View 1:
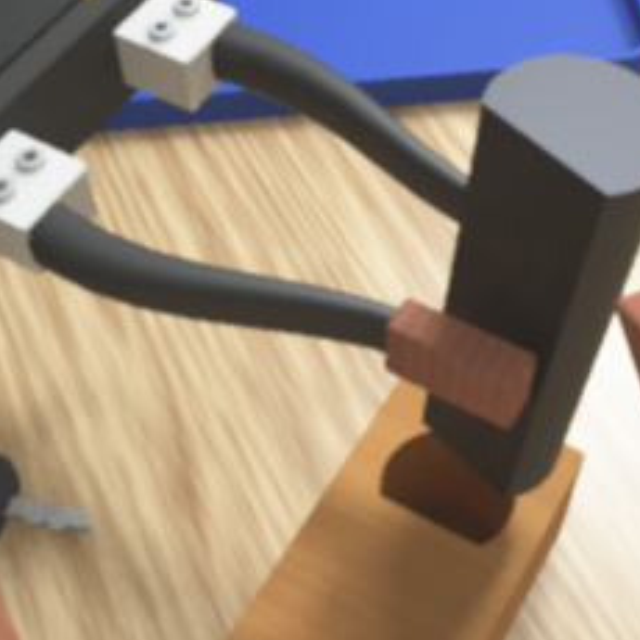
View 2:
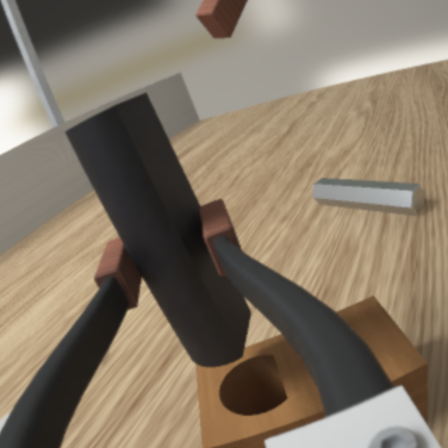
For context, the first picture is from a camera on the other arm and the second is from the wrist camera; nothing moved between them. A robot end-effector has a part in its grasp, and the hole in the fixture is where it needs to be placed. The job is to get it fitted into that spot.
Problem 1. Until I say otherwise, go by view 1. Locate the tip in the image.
(490,436)

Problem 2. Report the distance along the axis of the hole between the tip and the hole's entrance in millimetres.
20 mm

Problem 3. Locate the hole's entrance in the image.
(448,488)

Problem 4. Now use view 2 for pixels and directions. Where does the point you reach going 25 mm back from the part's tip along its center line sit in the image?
(194,278)

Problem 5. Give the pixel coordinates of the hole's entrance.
(257,383)

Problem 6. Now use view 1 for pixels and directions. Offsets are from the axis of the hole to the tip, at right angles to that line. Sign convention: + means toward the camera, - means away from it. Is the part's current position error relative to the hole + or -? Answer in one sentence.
The error is -.

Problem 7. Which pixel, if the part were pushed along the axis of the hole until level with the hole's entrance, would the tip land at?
(481,485)

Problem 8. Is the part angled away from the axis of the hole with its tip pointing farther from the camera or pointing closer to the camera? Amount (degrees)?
2 degrees closer

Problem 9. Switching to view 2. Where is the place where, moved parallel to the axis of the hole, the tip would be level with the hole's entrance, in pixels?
(244,376)

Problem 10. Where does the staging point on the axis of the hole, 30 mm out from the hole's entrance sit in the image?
(229,321)

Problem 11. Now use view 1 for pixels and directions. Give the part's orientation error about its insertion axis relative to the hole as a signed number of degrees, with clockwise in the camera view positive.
17°

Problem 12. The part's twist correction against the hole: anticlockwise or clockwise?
The twist correction is anticlockwise.

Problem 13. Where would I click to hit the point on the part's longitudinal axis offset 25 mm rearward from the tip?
(511,361)

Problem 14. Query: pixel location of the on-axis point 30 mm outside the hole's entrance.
(457,413)

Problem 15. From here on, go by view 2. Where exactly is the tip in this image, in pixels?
(225,338)

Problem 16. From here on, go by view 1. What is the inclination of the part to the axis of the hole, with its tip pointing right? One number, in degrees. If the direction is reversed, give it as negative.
-3
